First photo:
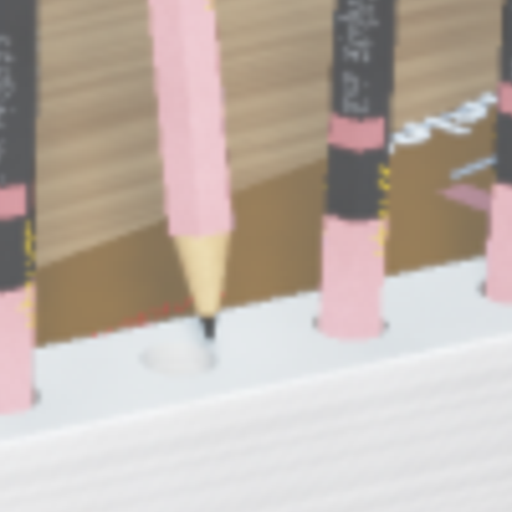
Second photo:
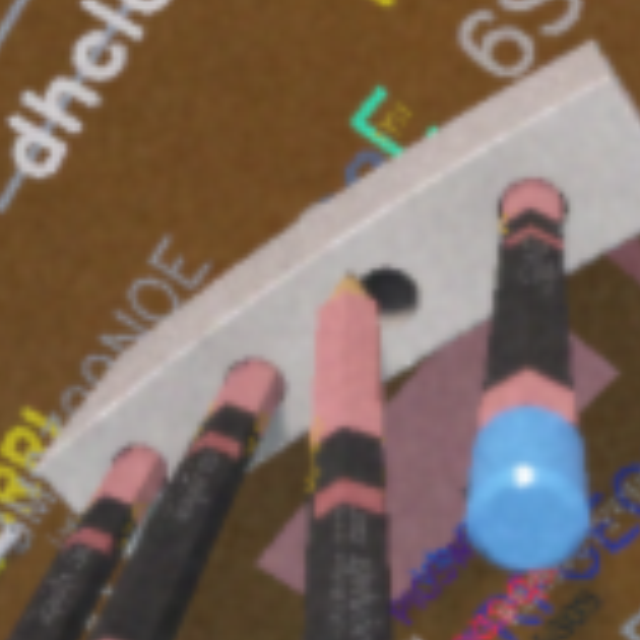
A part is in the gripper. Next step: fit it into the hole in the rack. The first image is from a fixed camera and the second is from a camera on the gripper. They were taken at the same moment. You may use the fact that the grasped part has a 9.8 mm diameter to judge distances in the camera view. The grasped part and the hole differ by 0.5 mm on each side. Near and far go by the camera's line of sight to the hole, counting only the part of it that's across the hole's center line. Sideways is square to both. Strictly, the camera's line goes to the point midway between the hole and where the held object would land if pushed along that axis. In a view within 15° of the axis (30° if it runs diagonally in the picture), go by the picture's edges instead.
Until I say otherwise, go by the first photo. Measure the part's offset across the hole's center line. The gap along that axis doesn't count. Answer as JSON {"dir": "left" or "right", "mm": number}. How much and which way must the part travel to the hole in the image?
{"dir": "left", "mm": 4.3}
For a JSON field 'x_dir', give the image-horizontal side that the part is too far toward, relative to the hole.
right
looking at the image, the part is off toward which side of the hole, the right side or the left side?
the right side
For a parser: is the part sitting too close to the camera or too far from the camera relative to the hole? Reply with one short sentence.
It is too close to the camera.
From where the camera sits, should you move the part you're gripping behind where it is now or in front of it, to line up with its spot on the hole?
Behind
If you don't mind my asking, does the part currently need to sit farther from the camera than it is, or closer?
farther
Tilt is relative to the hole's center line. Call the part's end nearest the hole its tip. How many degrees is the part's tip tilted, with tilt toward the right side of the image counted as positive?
6.4°
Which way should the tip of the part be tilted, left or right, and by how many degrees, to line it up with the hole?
Left, 6.4 degrees
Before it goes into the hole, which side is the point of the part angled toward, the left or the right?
It's angled toward the right.
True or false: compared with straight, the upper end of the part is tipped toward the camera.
False
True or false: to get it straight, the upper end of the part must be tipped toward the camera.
True
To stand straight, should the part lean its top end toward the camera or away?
toward
